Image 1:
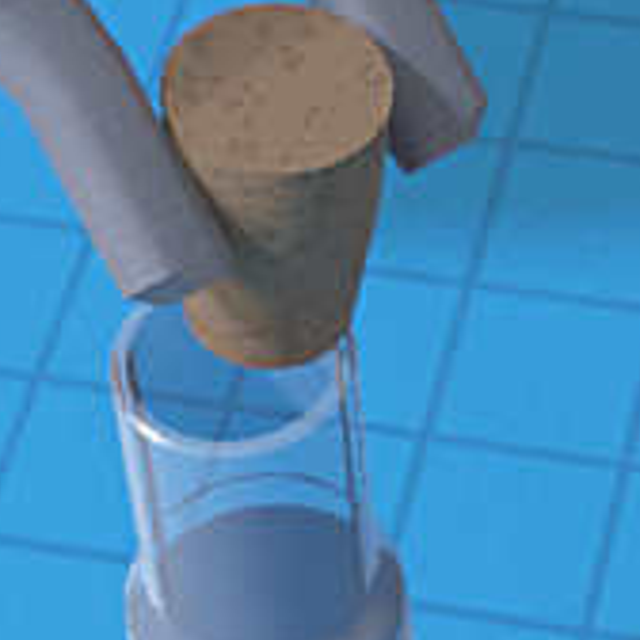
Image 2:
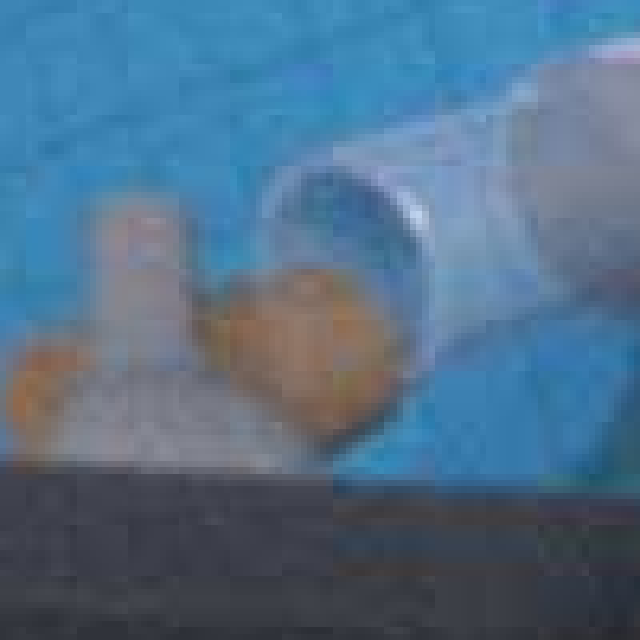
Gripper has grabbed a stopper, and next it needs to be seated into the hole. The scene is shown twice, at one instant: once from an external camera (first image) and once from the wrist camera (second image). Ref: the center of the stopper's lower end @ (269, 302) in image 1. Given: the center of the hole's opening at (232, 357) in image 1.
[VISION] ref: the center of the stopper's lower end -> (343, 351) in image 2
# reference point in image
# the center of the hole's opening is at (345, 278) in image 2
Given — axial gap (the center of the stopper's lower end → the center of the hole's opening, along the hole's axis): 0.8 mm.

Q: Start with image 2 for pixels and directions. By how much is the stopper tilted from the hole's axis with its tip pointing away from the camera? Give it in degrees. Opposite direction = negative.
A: -6.0

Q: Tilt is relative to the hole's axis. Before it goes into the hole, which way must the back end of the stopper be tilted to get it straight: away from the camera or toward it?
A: The back end must be tilted 6.0° toward the camera.

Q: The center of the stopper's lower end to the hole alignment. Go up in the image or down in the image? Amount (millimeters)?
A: up, 5 mm

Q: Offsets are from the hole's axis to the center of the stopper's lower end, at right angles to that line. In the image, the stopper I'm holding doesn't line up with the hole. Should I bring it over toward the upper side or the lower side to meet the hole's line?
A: upper

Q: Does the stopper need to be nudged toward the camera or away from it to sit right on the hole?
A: Toward it

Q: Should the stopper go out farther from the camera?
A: No
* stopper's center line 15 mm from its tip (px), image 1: (273, 178)
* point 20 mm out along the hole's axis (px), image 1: (209, 186)
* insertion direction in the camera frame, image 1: [0.06, 0.69, 0.72]
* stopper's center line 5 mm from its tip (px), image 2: (293, 370)
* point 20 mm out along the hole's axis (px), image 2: (146, 350)
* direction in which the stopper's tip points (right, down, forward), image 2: [0.82, -0.31, 0.48]
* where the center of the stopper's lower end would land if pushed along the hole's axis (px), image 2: (351, 348)
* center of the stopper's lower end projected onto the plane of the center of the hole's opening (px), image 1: (270, 309)
